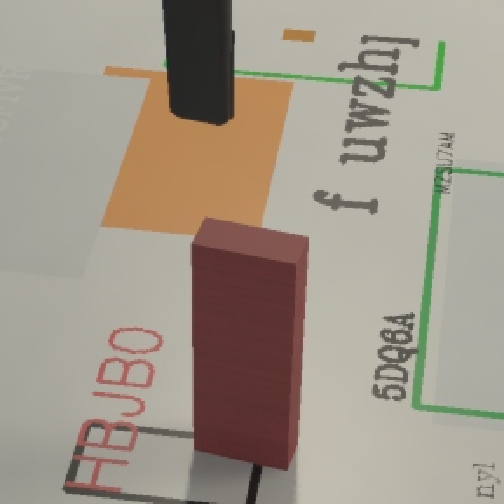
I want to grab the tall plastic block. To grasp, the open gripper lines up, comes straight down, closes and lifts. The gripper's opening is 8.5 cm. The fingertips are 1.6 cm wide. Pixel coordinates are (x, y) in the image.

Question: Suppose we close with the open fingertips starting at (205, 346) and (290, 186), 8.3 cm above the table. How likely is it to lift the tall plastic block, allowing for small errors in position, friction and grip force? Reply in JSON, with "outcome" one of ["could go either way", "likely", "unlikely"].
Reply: {"outcome": "likely"}
